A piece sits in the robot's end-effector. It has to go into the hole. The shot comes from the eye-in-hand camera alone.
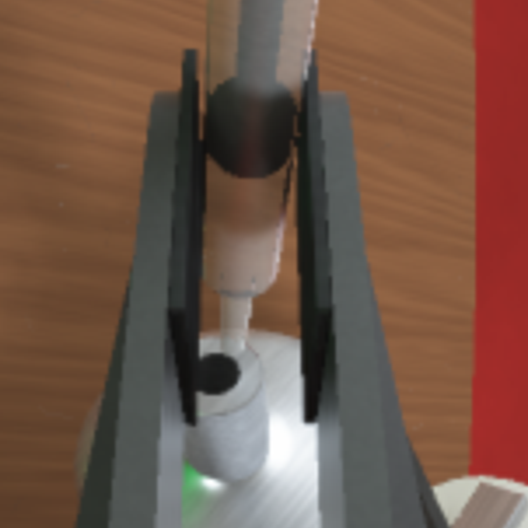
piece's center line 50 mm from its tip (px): [252, 108]
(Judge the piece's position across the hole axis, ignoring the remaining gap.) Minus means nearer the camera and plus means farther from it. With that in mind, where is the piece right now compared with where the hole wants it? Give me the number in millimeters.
+2.8 mm
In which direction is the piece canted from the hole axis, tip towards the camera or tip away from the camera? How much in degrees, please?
away, 10°
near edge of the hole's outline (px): [218, 395]
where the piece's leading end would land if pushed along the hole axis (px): [233, 354]
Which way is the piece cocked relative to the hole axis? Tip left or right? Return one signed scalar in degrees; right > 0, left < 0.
-6
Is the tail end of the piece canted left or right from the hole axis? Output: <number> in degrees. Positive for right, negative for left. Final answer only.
6
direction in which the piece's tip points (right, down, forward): [-0.06, 0.64, 0.77]
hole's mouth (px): [214, 373]
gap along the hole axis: 2.1 mm
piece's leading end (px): [231, 345]
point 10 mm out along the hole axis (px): [207, 331]
